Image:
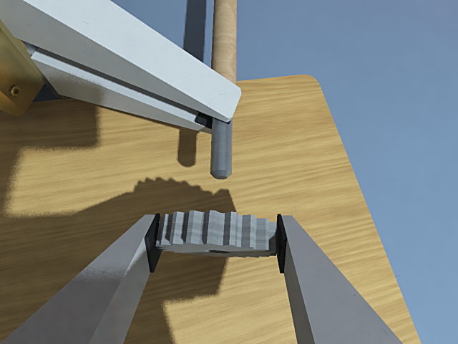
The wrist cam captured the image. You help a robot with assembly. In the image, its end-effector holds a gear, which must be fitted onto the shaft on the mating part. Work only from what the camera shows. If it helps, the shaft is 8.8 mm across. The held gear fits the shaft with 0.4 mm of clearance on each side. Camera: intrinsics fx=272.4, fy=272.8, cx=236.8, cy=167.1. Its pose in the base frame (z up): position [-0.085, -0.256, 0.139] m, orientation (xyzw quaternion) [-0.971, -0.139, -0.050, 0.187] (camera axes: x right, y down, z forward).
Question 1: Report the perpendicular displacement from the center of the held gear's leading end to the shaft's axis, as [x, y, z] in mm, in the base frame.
[0.0, 0.0, -0.1]

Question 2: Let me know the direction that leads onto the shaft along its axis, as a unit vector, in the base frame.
[-0.25, 0.97, 0.01]

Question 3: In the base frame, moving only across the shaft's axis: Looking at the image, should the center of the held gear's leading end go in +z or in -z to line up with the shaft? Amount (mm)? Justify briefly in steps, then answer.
Move right ≈ 0.0 mm, along [0.96, 0.25, 0.08]
Move away from the camera ≈ 0.1 mm, along [0.08, 0.03, -1.00]
z: 0.0 × 0.08 + 0.1 × -1.0 = -0.1 mm
Answer: -z, 0.1 mm

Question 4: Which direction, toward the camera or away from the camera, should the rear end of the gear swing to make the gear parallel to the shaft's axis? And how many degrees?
Away, 3°

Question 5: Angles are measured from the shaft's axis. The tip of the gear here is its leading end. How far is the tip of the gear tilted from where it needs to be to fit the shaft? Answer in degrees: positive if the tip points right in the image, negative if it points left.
+3°

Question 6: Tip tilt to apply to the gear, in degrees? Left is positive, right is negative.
+3°
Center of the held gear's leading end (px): (219, 224)
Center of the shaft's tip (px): (220, 177)
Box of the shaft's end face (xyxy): [214, 175, 227, 179]
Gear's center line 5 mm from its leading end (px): (218, 238)
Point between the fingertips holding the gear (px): (219, 229)
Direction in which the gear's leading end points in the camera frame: [0.05, -0.92, 0.39]
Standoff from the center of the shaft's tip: 18.5 mm
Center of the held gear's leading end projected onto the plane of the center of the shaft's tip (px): (220, 177)
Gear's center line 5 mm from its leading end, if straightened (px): (219, 238)
